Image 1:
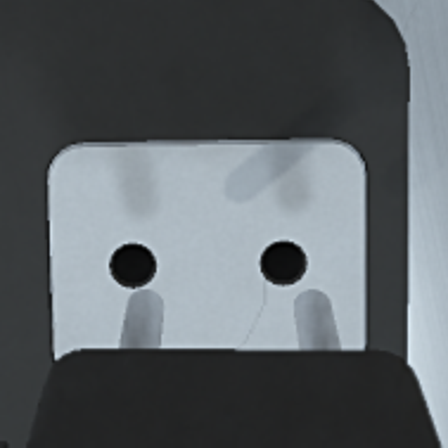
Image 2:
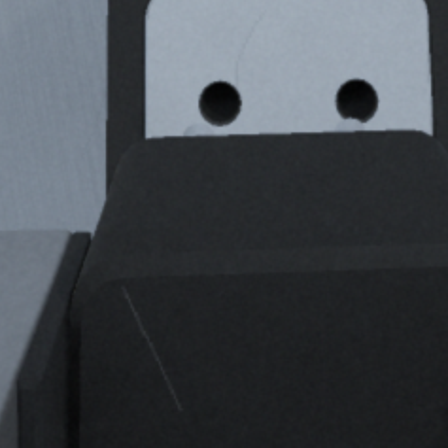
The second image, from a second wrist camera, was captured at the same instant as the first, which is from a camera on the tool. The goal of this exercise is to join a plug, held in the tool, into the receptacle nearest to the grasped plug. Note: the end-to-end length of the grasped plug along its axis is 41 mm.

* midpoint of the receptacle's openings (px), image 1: (208, 264)
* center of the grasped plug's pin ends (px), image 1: (228, 304)
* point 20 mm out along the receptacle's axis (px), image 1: (212, 372)
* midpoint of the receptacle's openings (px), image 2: (288, 102)
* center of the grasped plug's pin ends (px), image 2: (274, 137)
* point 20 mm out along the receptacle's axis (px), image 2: (295, 168)
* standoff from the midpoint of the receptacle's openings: 9.7 mm
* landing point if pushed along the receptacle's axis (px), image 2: (273, 108)
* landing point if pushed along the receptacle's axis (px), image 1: (224, 258)
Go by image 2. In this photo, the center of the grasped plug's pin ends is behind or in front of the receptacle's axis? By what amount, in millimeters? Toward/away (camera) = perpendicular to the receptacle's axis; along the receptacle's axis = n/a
behind, 0.6 mm
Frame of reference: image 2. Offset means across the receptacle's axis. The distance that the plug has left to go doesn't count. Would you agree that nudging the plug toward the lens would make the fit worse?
No
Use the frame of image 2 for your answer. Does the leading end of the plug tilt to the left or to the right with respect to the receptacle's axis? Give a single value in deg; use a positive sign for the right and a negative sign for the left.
-2
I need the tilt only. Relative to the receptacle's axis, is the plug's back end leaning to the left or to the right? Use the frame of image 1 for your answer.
left
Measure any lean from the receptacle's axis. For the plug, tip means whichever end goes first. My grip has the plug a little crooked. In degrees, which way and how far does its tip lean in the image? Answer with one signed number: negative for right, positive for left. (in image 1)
-2°
